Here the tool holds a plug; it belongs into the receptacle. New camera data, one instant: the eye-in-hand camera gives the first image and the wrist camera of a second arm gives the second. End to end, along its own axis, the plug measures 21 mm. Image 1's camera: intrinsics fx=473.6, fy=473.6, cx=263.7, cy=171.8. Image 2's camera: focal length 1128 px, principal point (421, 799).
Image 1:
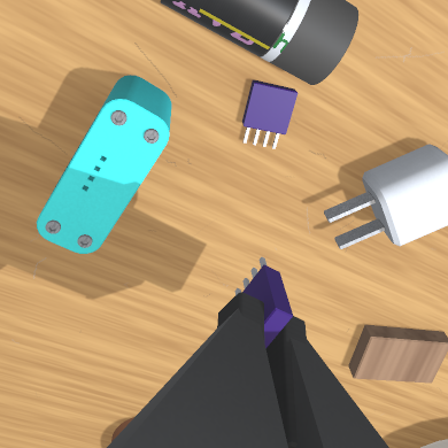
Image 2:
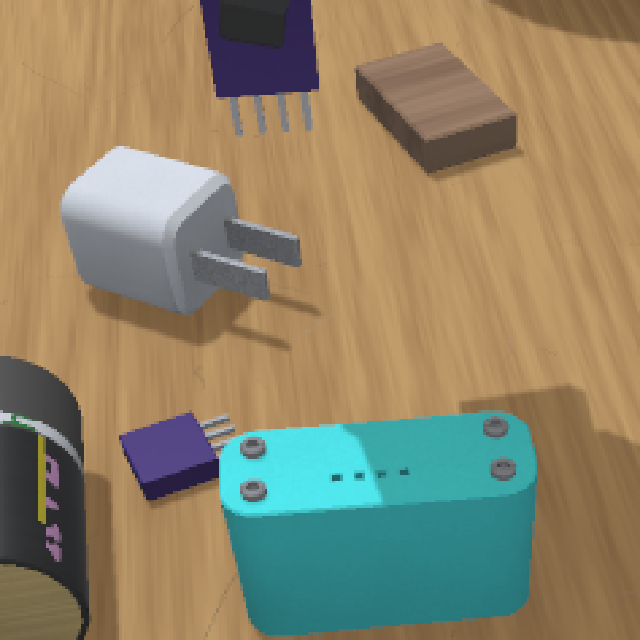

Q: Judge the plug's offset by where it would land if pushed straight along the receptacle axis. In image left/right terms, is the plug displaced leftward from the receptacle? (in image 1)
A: No

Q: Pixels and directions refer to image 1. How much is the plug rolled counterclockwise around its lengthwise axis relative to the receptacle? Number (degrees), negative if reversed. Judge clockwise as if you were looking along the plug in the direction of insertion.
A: 0

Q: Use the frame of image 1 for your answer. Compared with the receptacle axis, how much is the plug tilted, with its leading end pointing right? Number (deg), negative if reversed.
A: 0

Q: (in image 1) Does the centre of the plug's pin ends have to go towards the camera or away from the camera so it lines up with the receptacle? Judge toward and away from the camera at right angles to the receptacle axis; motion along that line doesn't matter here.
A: towards

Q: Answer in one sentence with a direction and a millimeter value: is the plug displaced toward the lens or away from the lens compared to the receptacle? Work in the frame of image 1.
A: It is displaced 10 mm away from the lens.
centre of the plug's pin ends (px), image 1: (249, 274)
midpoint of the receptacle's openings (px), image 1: (93, 173)
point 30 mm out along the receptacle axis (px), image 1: (70, 230)
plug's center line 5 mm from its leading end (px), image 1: (252, 287)
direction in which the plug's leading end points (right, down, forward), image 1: [-0.16, -0.41, 0.90]
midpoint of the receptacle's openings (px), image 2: (370, 474)
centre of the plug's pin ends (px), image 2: (274, 131)
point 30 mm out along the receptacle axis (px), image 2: (354, 299)
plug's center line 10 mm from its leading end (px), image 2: (264, 59)
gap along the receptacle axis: 0.031 m
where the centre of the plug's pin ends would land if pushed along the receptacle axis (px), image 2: (299, 314)
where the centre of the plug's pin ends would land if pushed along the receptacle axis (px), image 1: (237, 212)

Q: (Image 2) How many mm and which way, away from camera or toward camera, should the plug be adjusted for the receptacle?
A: 42 mm toward the camera.

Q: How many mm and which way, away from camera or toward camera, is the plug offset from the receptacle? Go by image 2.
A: 42 mm away from the camera.

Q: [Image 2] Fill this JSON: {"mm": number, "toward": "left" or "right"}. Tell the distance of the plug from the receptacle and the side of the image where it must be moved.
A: {"mm": 9, "toward": "right"}

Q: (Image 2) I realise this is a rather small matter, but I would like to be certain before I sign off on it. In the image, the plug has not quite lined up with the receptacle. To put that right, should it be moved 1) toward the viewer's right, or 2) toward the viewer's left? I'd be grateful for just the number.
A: 1
